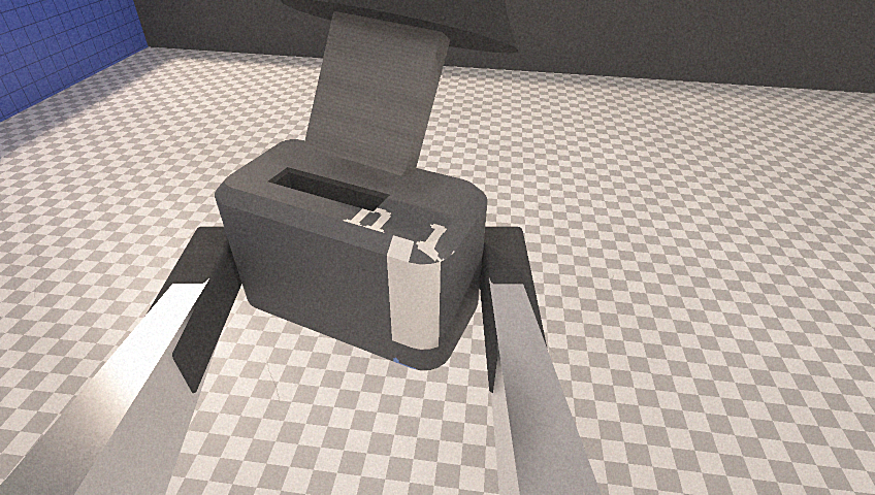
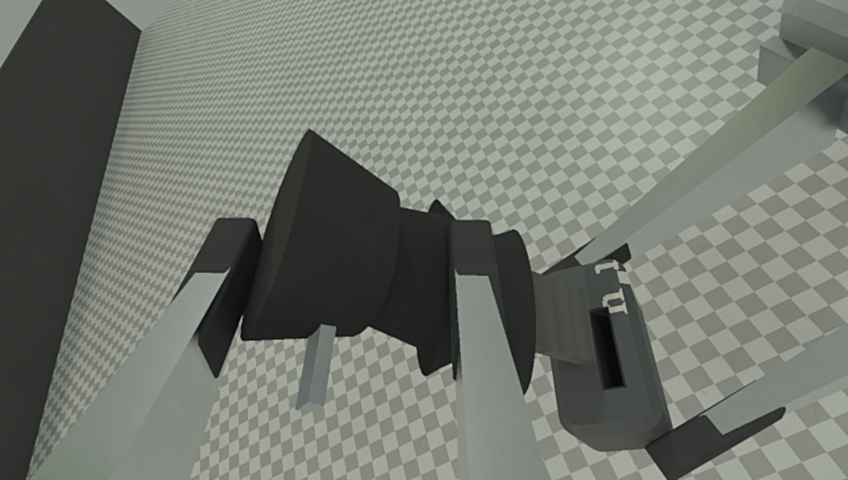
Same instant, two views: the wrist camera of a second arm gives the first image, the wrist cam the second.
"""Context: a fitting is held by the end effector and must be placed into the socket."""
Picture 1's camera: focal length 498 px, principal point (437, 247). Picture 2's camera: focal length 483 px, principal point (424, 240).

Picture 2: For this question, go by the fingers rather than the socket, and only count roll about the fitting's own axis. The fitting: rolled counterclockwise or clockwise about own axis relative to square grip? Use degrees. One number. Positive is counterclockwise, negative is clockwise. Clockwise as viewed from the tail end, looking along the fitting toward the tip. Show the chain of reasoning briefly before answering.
Across its tip, its midline runs from (580, 293) to (590, 362)
Square in the fingers, that would run from (578, 294) to (592, 361)
So it's rolled about 3° clockwise
=> -3
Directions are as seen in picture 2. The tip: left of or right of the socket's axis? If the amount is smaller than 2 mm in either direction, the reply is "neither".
Left
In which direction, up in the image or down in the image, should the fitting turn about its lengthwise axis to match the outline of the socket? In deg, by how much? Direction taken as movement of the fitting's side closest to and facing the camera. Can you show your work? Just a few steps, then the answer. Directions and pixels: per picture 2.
Across its tip, its midline runs from (580, 293) to (590, 362)
Matched to the socket, that would run from (579, 294) to (591, 362)
So it's rolled about 1° down in the image
=> 1° up
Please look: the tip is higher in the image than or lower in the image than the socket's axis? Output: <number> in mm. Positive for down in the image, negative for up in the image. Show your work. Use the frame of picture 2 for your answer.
Tip at (585, 326), socket at (605, 346)
Gap along the axis ≈ 4.4 mm
Pushed straight in, it lands at (589, 332)
Its miss has a component of 16.7 px up in the image
Scale that way ≈ 3.87 px/mm
Offset = 16.7 / 3.87 = 4.3 mm
=> -4.3
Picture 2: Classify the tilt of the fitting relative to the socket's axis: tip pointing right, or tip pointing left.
Right
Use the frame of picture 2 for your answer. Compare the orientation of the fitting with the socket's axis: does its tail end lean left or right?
Left
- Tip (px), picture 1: (357, 161)
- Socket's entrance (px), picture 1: (327, 188)
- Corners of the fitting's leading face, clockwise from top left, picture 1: (306, 147), (318, 149), (410, 177), (401, 175)
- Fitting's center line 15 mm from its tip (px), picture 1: (380, 69)
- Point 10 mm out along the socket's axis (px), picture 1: (319, 132)
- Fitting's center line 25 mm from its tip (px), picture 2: (504, 301)
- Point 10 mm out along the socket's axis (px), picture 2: (596, 333)
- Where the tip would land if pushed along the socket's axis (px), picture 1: (359, 184)
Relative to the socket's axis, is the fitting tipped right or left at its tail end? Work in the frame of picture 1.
Right
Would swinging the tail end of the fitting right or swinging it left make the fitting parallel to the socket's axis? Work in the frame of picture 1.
Left
